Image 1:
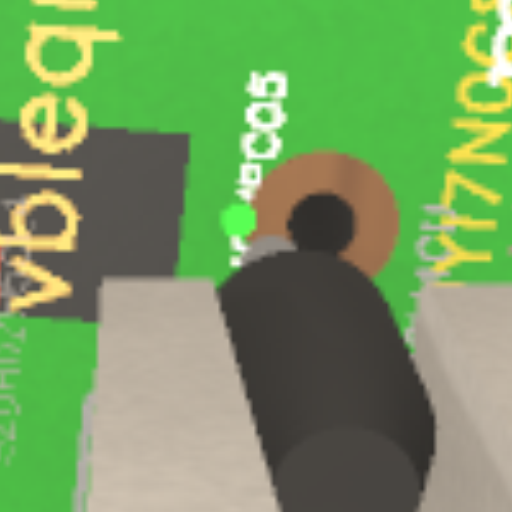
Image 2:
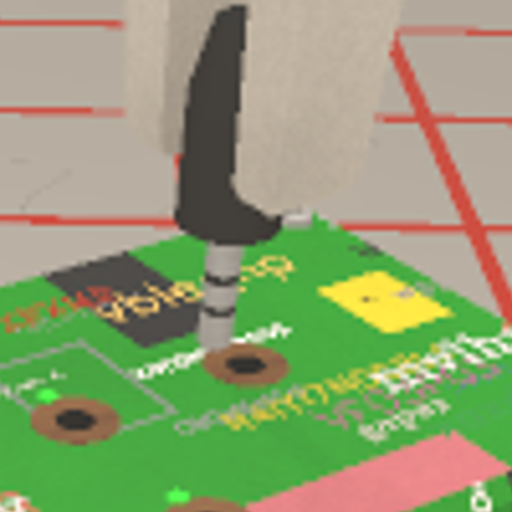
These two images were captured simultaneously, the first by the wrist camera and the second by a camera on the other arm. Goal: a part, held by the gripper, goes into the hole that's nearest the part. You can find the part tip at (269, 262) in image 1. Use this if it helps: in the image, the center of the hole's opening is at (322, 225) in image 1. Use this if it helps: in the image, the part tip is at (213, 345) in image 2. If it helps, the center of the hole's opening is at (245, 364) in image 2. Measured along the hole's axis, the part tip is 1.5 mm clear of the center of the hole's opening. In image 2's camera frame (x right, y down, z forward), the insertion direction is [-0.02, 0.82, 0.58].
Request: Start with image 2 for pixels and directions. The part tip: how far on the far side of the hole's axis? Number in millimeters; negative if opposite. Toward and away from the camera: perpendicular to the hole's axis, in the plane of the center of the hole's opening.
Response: 0.8
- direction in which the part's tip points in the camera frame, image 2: [-0.03, 0.79, 0.61]
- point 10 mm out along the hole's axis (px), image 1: (336, 278)
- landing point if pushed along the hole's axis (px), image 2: (212, 357)
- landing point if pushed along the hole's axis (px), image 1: (268, 254)
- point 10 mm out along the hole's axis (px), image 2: (255, 275)
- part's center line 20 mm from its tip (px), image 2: (234, 164)
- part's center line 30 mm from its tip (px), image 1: (333, 461)
